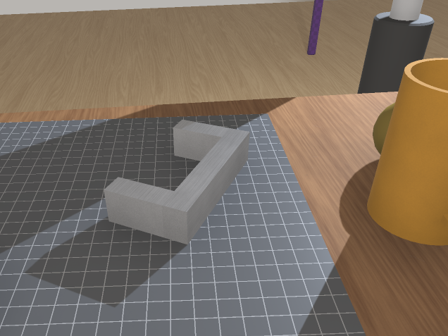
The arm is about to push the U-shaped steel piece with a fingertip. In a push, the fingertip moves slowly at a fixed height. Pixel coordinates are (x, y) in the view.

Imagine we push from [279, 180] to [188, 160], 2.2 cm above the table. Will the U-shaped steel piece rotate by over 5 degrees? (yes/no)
yes
